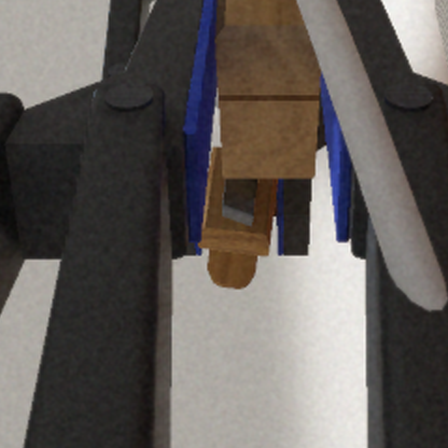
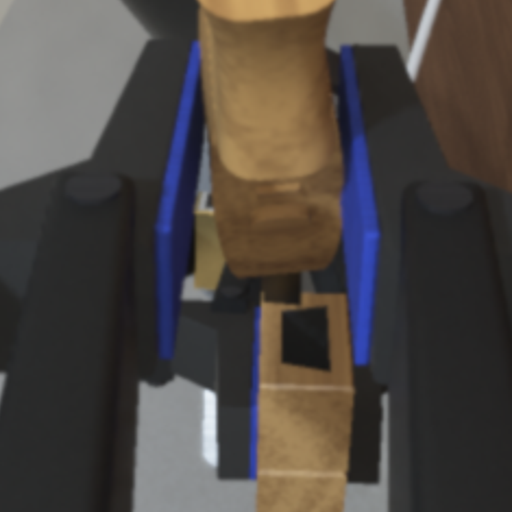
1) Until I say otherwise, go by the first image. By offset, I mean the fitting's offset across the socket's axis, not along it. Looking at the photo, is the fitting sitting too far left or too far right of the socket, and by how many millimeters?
Too far left, 4.5 mm
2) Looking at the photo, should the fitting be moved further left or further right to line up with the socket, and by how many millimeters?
Further right, 4.5 mm
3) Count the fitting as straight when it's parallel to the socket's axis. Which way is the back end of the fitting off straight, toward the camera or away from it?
Away from the camera, by 29°.
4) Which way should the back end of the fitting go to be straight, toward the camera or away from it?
Toward the camera, by 29°.
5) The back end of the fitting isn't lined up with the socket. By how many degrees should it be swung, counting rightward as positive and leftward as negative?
+2°
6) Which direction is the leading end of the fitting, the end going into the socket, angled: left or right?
right
